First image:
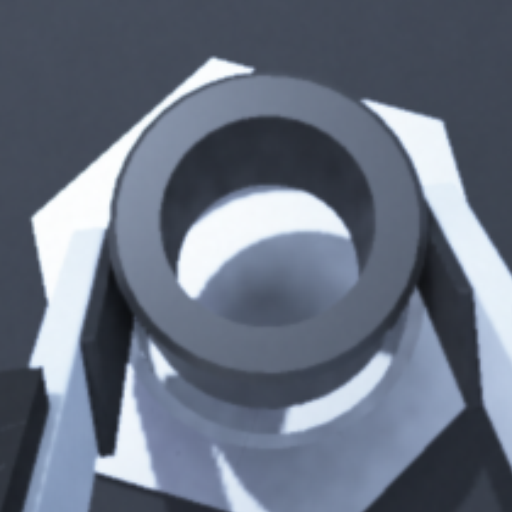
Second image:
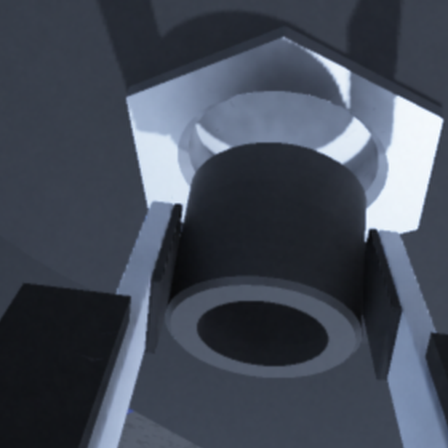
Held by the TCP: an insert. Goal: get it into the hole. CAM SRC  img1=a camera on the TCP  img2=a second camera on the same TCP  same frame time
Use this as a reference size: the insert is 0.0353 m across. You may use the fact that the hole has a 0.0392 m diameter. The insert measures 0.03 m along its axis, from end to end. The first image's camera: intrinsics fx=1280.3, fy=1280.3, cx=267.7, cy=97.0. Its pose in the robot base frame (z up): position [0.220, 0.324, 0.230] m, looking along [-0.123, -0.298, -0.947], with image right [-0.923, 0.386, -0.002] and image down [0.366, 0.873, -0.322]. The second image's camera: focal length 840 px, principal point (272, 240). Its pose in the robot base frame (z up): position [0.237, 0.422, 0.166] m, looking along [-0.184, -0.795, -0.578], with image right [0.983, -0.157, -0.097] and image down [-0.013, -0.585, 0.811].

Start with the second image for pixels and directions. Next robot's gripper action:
It's lined up and straight, so guide it straight in.
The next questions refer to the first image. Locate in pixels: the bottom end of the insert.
(268, 271)
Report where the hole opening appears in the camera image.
(268, 286)
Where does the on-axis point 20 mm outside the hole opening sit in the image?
(268, 256)
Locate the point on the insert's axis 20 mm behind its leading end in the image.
(267, 238)
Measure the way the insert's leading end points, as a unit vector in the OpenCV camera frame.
[0.00, 0.32, 0.95]
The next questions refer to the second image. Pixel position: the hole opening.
(282, 167)
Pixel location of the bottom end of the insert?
(277, 202)
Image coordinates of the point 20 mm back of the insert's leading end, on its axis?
(268, 287)
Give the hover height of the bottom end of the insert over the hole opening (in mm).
9 mm
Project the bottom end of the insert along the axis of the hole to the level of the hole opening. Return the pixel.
(281, 168)
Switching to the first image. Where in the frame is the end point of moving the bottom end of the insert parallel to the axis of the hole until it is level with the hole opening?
(268, 284)
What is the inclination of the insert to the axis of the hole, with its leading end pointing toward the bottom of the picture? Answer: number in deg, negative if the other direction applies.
0
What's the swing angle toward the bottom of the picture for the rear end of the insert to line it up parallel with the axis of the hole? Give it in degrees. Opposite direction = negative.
0
